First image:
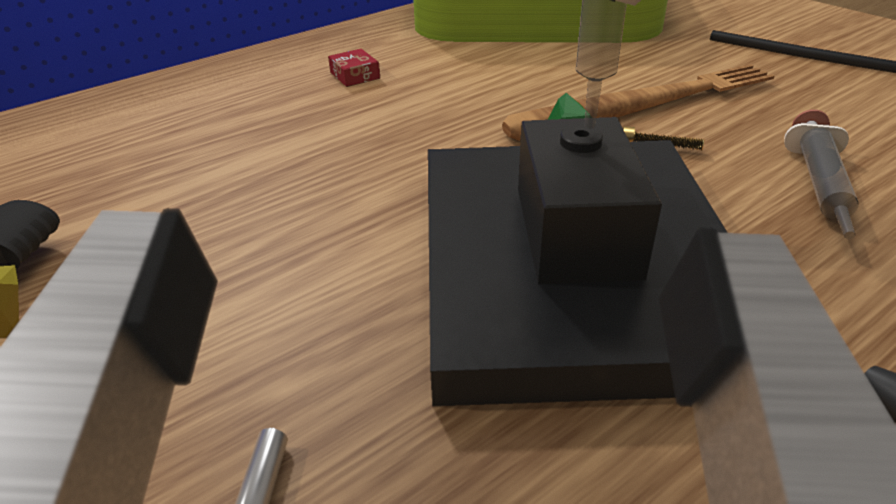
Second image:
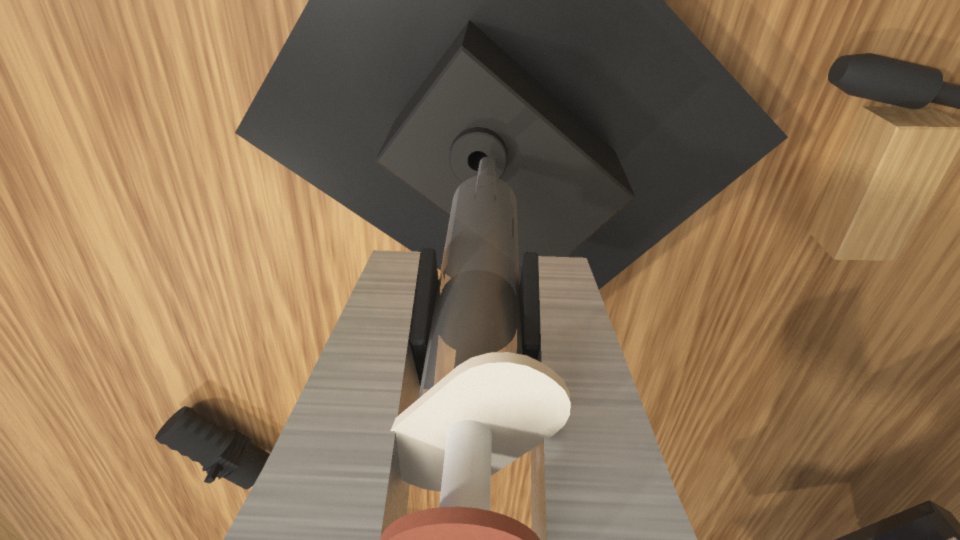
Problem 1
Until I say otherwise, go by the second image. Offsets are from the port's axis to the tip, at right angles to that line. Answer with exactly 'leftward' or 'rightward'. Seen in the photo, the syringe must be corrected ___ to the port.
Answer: leftward

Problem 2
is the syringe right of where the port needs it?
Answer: yes

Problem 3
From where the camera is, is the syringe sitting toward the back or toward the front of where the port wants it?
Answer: front

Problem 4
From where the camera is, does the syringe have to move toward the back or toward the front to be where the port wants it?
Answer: back
